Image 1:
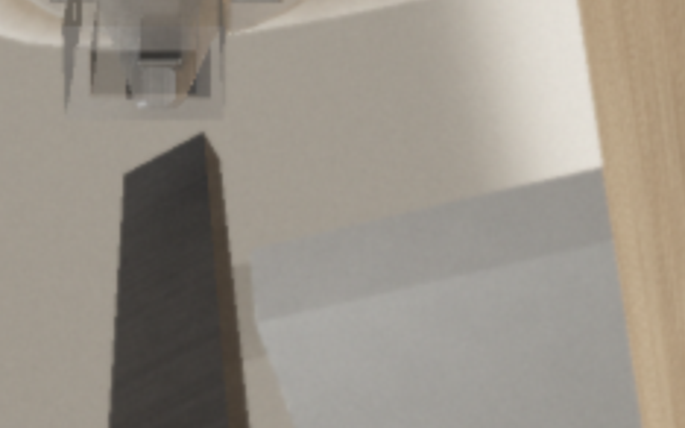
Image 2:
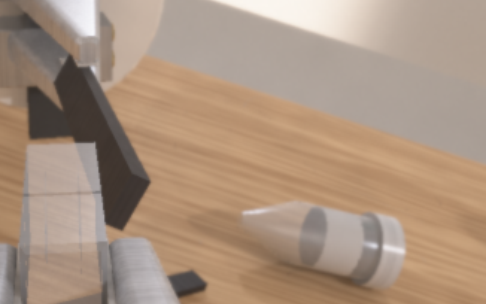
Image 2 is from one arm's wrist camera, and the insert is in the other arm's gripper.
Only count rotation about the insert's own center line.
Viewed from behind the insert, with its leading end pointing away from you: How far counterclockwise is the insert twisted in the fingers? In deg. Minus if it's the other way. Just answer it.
+29
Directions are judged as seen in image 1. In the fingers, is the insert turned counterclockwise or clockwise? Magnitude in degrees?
counterclockwise, 29°
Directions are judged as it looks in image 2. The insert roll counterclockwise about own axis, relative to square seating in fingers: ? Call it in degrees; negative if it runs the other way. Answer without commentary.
-29
